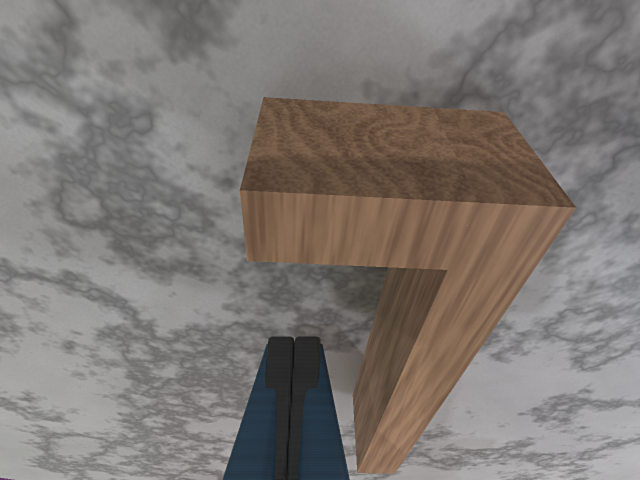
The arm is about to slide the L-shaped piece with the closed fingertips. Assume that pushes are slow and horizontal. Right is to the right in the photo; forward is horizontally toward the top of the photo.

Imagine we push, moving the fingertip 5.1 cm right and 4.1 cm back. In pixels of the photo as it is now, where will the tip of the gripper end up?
(433, 404)

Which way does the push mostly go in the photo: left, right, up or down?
right

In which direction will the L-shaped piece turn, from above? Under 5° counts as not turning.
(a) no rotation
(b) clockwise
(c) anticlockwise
c

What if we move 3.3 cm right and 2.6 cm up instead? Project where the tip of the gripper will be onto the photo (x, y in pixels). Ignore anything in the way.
(417, 439)
